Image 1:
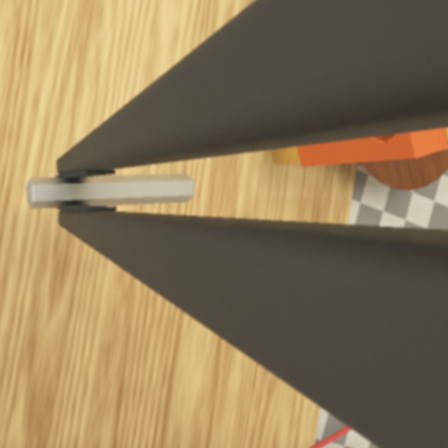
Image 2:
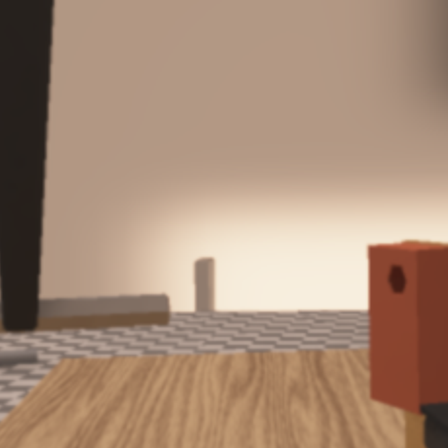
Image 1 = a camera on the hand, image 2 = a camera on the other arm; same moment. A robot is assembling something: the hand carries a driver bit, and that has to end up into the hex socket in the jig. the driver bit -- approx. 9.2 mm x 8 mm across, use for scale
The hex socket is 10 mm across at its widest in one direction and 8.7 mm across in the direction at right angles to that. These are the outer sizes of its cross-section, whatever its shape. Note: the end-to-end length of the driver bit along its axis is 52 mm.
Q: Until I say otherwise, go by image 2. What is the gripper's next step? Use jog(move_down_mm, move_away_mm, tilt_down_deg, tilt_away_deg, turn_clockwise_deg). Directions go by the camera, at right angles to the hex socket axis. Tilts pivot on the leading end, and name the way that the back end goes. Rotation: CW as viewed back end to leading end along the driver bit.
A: jog(-2.8, -0.3, 2, -14, 0)
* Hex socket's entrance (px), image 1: [380, 128]
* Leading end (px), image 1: [188, 187]
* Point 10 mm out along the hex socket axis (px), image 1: [357, 135]
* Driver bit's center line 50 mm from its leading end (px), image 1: [34, 193]
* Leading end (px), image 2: [168, 308]
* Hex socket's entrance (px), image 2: [396, 280]
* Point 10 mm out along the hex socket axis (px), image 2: [368, 282]
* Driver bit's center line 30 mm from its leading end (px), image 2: [54, 314]
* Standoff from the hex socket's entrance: 73.8 mm
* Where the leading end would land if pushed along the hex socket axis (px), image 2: [396, 289]
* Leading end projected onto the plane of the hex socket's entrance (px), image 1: [373, 129]

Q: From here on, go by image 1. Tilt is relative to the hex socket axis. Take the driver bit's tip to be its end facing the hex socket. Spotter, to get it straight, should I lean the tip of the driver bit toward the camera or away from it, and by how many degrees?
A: Toward the camera, 2°

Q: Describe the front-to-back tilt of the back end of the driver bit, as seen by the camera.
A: Leaning toward the camera
